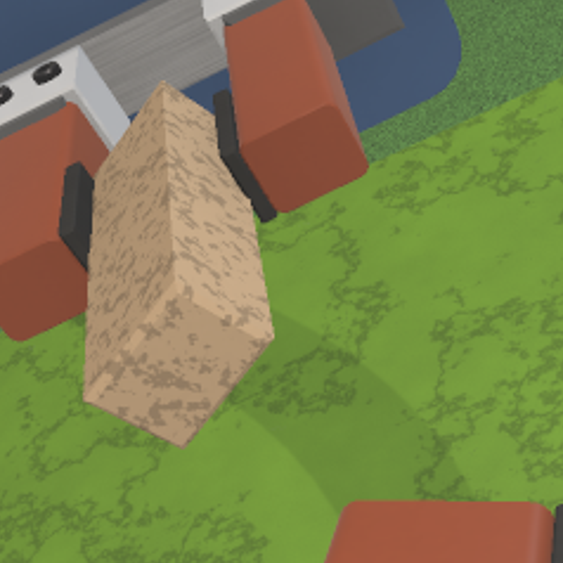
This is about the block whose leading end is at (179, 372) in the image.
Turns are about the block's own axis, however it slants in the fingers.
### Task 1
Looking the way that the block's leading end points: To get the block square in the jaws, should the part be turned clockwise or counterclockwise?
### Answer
counterclockwise
